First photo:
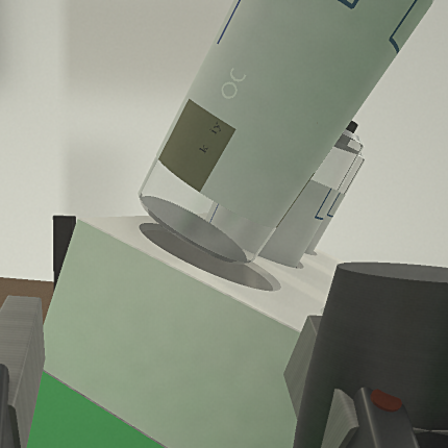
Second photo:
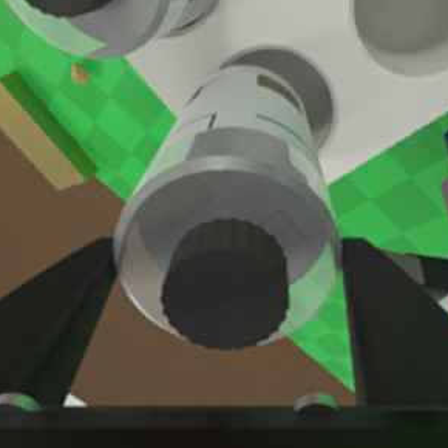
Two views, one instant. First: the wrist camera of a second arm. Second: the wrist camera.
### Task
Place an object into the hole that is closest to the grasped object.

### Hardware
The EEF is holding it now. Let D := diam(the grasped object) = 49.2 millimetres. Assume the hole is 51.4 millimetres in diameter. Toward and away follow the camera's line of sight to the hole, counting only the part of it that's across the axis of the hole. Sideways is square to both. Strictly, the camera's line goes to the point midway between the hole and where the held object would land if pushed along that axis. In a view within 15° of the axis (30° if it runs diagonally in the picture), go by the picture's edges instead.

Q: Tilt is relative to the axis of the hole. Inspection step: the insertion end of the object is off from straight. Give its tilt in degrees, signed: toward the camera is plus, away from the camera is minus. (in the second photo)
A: -6.0°

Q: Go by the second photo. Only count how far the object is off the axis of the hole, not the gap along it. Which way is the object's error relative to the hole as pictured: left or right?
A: Left

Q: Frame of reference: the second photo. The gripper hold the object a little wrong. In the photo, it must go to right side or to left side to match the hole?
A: Right side

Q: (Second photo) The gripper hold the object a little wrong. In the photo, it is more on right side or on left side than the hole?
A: Left side

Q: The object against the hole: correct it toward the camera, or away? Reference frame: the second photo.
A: toward the camera

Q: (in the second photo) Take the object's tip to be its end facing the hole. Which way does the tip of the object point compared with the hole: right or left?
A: Left

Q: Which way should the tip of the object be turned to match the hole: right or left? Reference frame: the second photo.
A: Right
